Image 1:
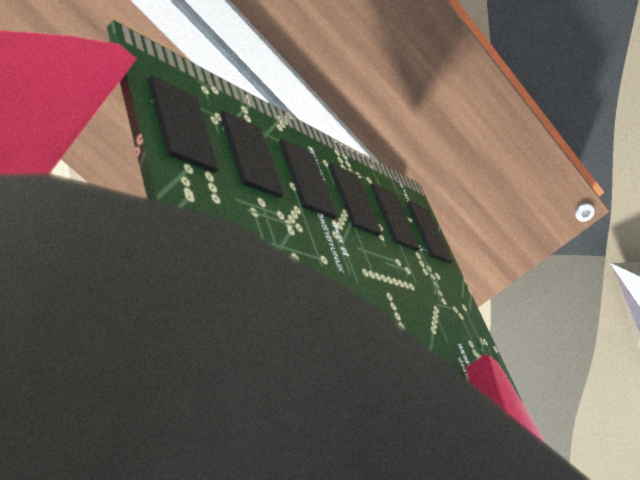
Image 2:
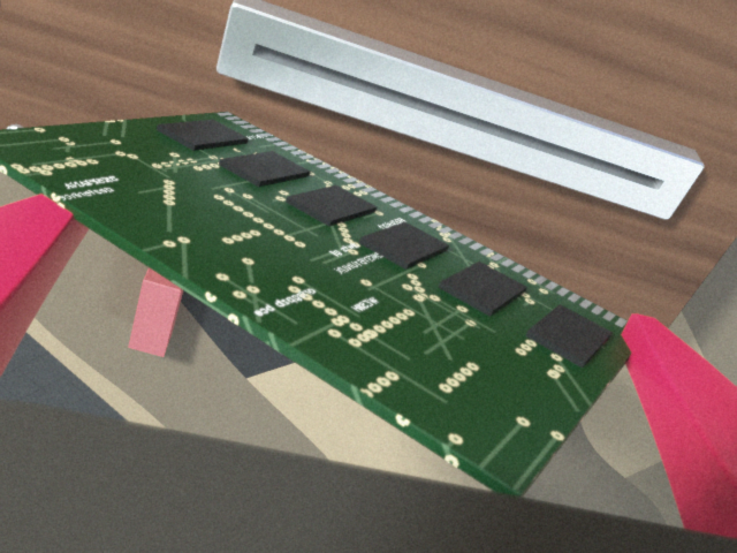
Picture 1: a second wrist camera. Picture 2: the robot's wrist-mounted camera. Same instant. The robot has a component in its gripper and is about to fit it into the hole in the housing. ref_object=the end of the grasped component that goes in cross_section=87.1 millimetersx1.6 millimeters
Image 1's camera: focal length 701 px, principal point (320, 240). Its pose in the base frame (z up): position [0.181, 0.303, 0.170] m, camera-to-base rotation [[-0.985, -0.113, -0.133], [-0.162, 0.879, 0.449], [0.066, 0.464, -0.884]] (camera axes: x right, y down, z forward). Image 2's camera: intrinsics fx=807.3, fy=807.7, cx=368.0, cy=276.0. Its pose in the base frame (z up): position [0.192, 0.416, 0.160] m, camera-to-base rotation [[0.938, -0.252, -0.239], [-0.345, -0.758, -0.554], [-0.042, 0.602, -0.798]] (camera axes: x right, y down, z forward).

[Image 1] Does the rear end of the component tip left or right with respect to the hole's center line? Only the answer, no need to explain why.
Right

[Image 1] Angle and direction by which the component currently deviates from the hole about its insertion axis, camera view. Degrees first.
4° counterclockwise

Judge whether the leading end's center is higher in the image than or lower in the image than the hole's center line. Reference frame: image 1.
Lower

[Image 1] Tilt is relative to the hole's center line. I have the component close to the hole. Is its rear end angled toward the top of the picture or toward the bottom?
Bottom

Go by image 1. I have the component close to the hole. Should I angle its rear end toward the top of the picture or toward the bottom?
Top

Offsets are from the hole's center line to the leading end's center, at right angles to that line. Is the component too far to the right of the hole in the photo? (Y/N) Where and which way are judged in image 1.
Y
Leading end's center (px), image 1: (301, 123)
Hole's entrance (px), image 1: (247, 72)
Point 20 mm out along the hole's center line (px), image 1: (244, 98)
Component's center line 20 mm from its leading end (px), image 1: (334, 208)
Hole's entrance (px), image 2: (466, 120)
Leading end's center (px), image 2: (412, 212)
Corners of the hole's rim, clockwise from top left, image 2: (262, 45), (659, 178), (652, 188), (259, 57)
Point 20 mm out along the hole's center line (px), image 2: (472, 170)
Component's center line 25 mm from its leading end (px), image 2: (335, 239)
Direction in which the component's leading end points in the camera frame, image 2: [0.51, -0.22, 0.83]
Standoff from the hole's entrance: 2.96 cm
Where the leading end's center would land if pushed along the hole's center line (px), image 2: (412, 134)
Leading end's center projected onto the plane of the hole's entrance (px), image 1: (295, 82)

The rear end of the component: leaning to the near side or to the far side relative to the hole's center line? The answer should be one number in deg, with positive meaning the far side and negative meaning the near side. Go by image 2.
-25

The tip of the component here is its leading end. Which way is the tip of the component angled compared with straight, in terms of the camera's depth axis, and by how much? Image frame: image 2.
Away from the camera, 25°

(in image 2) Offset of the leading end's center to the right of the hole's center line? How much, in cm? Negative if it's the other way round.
-1.10

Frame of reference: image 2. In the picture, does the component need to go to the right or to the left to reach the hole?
It needs to go to the right.
